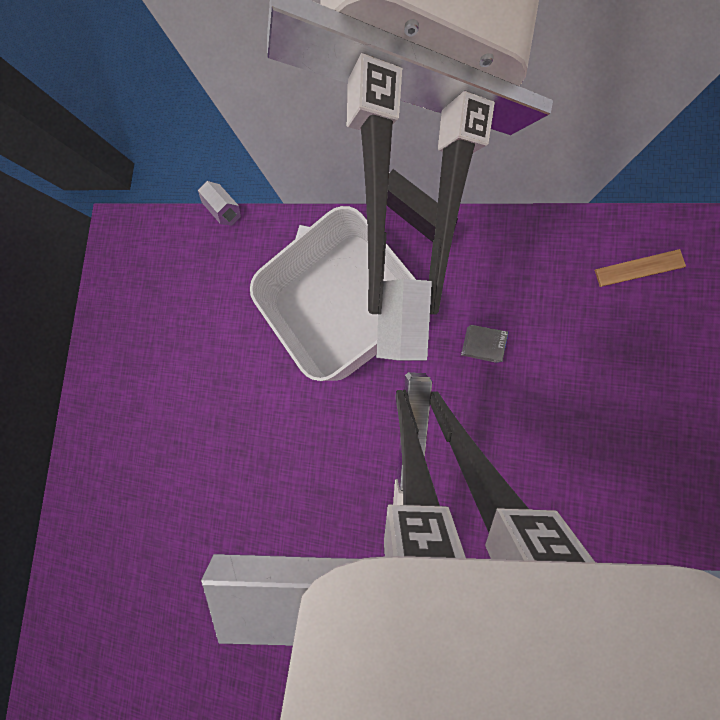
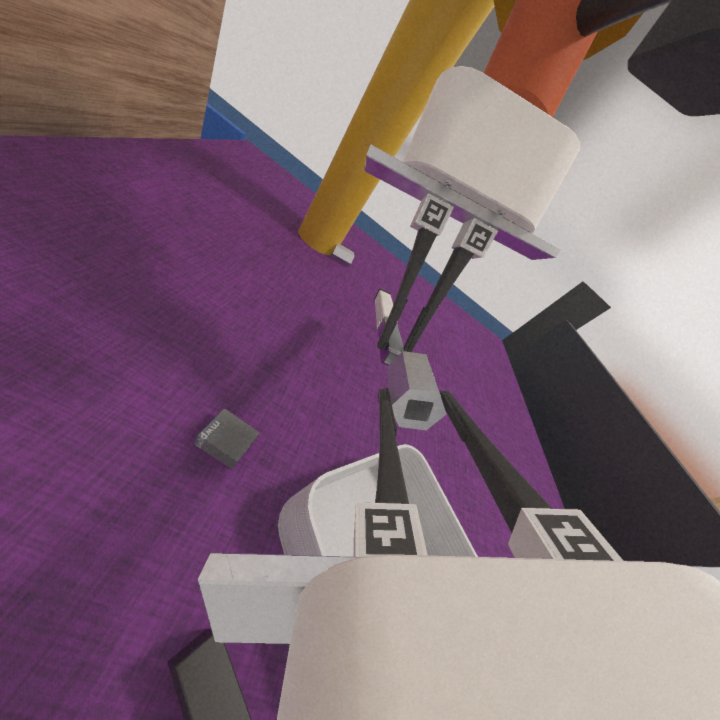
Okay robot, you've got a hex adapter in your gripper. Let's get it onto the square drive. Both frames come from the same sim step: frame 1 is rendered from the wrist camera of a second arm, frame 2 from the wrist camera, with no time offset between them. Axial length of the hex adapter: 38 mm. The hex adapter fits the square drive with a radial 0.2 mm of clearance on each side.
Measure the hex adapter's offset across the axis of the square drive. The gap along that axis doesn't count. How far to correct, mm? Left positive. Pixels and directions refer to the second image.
8.8 mm
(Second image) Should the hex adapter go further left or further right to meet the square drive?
left
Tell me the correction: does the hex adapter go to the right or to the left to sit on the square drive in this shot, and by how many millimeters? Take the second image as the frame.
To the left, 8.8 millimeters
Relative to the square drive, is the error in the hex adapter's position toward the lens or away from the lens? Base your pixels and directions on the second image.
Away from the lens
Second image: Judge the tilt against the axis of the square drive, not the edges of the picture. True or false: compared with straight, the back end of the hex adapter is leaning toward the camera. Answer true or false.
false
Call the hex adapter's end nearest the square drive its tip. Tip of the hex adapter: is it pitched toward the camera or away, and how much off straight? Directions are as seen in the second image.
Toward, 4°
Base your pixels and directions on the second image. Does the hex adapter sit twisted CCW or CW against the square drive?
It sits twisted 17° CCW.
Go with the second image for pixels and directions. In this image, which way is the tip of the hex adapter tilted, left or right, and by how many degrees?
Right, 2 degrees
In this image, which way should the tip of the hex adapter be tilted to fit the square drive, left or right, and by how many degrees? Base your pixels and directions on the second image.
Left, 2 degrees
